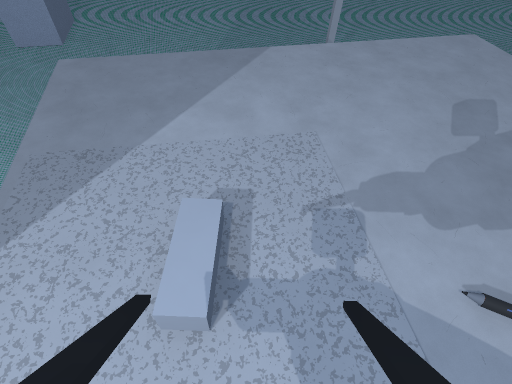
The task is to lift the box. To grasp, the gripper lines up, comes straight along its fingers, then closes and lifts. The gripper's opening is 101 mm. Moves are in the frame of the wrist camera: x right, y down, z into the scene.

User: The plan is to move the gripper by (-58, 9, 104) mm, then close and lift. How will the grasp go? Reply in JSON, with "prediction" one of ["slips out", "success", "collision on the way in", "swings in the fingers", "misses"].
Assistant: {"prediction": "success"}
